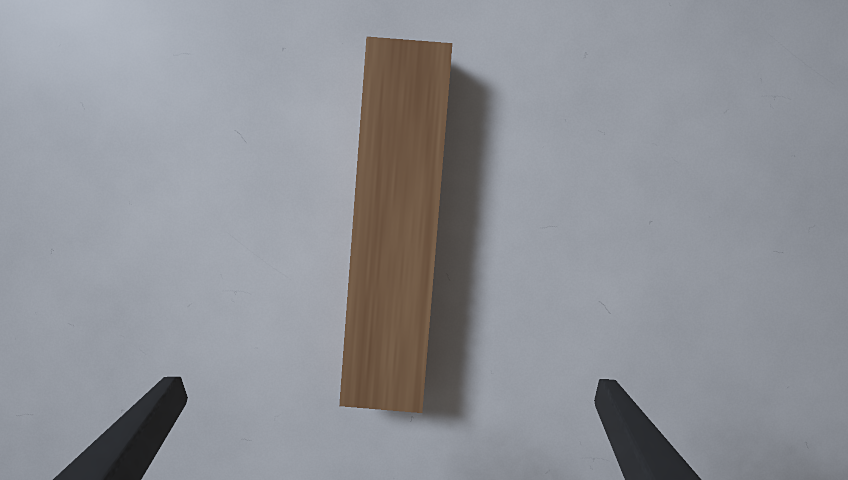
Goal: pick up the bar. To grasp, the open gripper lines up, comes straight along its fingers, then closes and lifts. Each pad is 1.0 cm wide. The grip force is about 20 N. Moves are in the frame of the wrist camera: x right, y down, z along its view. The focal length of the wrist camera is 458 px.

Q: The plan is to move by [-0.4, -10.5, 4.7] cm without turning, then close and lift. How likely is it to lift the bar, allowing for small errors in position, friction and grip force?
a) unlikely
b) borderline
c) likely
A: a
